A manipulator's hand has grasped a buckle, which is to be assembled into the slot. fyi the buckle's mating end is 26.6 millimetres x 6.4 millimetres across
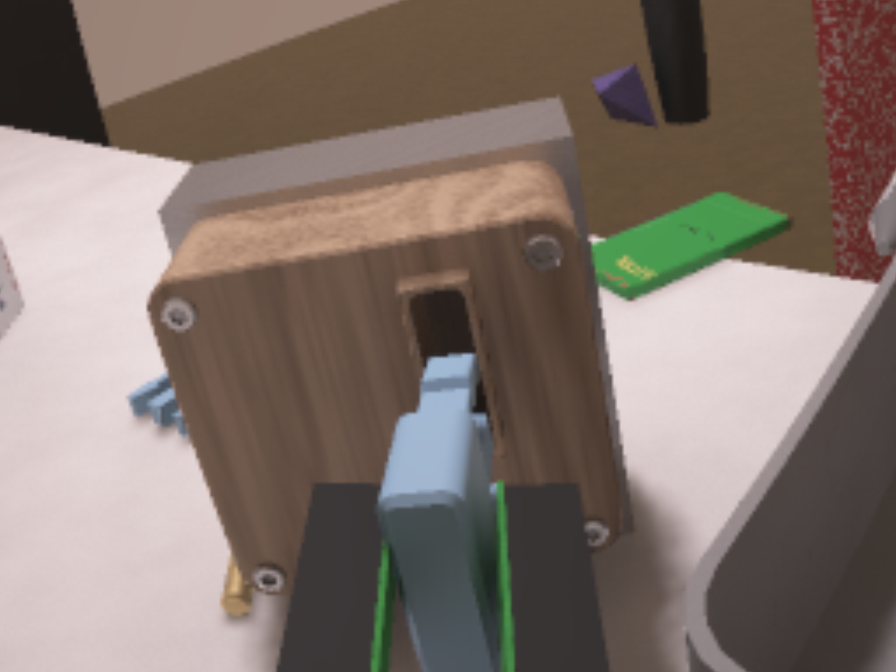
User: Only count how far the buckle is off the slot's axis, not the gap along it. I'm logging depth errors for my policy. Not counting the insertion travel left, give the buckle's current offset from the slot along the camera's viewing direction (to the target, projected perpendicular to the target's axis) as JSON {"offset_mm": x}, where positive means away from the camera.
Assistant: {"offset_mm": 1.9}
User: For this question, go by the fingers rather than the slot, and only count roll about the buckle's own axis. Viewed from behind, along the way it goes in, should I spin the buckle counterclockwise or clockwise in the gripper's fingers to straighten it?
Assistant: clockwise
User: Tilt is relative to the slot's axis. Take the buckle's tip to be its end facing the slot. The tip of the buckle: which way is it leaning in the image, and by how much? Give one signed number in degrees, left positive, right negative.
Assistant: -4°
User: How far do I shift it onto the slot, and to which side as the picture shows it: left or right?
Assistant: 1.9 mm to the left
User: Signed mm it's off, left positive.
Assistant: -1.9 mm
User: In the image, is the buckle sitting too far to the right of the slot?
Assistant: Yes
